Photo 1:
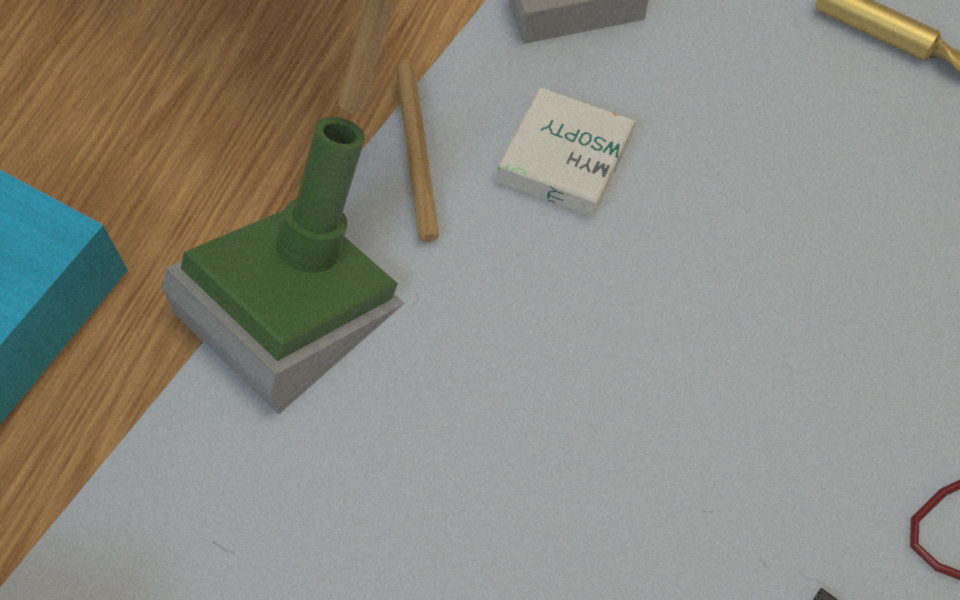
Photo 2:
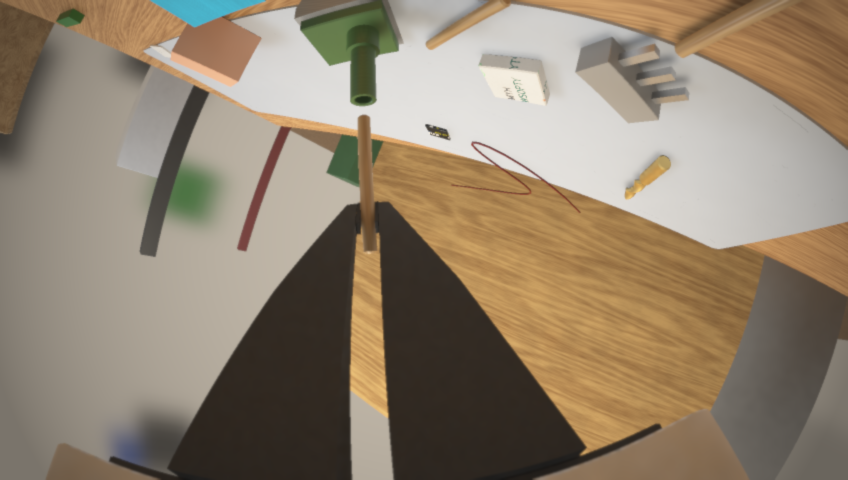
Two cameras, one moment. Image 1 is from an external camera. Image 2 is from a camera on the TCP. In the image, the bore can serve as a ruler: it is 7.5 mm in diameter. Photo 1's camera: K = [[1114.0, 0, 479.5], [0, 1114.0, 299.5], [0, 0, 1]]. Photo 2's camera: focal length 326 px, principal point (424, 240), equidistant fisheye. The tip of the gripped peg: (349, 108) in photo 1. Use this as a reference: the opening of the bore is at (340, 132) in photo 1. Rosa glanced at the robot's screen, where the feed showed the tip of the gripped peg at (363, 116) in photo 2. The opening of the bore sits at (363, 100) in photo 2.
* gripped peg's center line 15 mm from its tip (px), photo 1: (366, 51)
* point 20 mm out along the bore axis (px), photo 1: (361, 57)
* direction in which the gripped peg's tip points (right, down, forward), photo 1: [-0.31, 0.70, 0.65]
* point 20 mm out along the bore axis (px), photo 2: (364, 143)
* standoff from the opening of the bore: 0.7 cm
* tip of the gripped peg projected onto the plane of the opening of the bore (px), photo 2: (363, 101)
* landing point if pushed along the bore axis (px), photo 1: (342, 134)
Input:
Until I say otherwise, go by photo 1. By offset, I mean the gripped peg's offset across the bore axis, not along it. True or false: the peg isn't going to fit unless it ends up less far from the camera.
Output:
False
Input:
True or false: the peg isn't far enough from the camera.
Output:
True
